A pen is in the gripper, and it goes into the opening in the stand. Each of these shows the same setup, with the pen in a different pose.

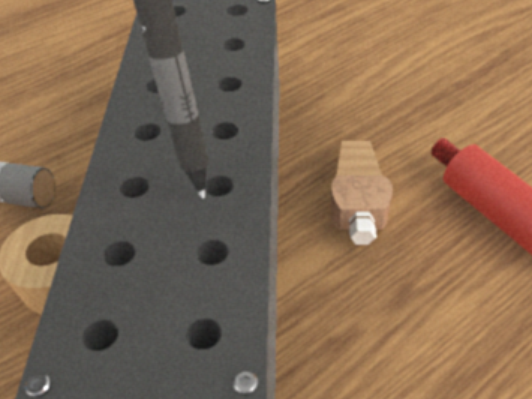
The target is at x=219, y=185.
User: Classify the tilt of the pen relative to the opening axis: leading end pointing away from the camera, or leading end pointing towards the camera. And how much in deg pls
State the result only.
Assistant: 9 deg towards
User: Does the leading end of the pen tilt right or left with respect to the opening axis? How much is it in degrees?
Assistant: 2 deg right
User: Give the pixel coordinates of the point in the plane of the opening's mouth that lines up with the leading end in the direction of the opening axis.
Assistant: x=203, y=199
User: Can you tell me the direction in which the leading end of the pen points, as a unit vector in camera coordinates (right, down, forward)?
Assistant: [0.08, 0.68, 0.73]

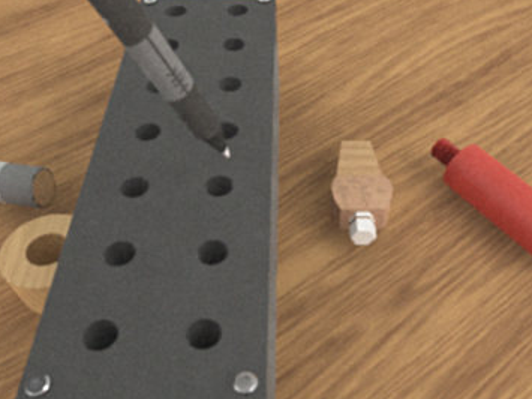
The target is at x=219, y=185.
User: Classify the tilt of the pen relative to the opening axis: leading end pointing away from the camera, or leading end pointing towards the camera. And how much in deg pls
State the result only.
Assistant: 3 deg away
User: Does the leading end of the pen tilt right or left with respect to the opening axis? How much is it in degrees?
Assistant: 22 deg right
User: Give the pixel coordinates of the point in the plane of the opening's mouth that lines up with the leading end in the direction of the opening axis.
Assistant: x=232, y=183
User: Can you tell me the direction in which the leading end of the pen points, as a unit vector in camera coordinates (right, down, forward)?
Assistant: [0.36, 0.42, 0.83]

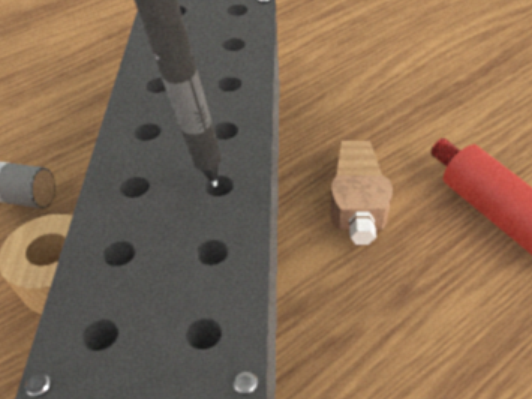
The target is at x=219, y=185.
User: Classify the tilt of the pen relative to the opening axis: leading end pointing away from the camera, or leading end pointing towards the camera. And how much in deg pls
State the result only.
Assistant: 8 deg away
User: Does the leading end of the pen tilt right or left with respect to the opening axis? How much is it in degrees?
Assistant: 5 deg right
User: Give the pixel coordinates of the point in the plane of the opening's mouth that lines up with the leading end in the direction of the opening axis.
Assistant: x=215, y=185
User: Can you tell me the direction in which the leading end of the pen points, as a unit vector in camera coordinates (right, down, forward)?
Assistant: [0.06, 0.44, 0.90]

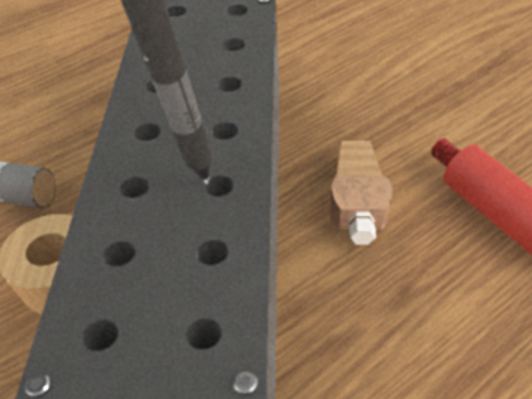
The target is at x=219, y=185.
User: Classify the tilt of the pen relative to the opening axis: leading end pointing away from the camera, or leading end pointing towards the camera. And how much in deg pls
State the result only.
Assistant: 9 deg away
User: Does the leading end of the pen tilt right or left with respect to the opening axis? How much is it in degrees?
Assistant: 5 deg right
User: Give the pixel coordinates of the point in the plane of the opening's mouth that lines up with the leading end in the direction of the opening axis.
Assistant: x=207, y=183
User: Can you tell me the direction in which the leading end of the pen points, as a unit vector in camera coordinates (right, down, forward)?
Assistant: [0.06, 0.42, 0.91]

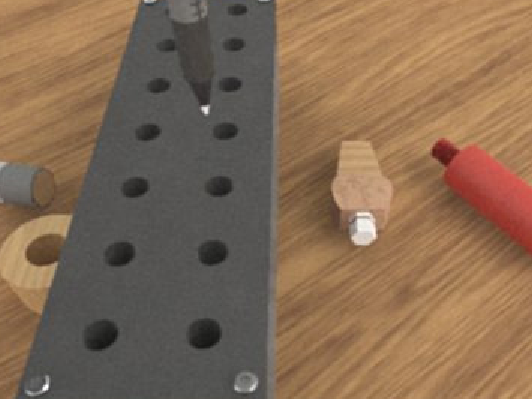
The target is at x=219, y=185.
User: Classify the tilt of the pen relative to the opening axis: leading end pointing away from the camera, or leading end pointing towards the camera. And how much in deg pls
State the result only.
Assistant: 0 deg
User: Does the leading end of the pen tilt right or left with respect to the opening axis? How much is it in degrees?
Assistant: 0 deg
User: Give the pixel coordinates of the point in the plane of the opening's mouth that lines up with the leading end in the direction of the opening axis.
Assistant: x=219, y=185
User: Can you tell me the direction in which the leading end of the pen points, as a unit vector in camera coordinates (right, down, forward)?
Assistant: [0.01, 0.57, 0.82]

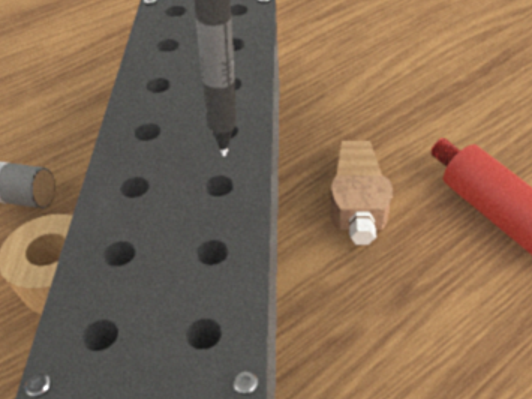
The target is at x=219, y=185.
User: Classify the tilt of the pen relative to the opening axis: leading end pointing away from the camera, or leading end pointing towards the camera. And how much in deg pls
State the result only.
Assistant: 2 deg away
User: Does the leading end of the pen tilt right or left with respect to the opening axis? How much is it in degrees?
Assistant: 3 deg left
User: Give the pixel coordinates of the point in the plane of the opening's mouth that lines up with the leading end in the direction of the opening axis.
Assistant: x=226, y=169
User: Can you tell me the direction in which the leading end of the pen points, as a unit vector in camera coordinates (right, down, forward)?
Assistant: [-0.05, 0.55, 0.83]

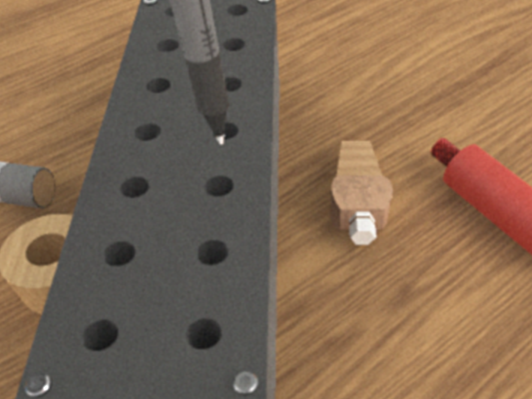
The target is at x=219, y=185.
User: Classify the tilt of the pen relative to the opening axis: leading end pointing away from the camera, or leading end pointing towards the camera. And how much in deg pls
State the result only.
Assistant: 2 deg towards
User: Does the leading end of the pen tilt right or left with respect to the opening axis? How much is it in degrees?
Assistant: 3 deg right
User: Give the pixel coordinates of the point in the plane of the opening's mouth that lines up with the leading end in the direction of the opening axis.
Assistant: x=228, y=189
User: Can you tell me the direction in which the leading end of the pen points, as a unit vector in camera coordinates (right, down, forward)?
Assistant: [0.07, 0.58, 0.81]

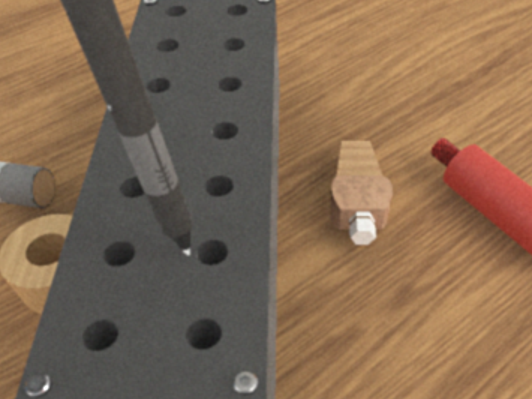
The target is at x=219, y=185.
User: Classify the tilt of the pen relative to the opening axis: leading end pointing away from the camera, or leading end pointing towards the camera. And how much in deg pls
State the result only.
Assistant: 2 deg towards
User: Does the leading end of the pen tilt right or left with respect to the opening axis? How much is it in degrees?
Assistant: 4 deg right
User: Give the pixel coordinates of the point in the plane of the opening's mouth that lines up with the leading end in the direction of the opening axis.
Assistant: x=188, y=254
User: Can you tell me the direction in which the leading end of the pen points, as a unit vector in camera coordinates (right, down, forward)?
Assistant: [0.09, 0.58, 0.81]
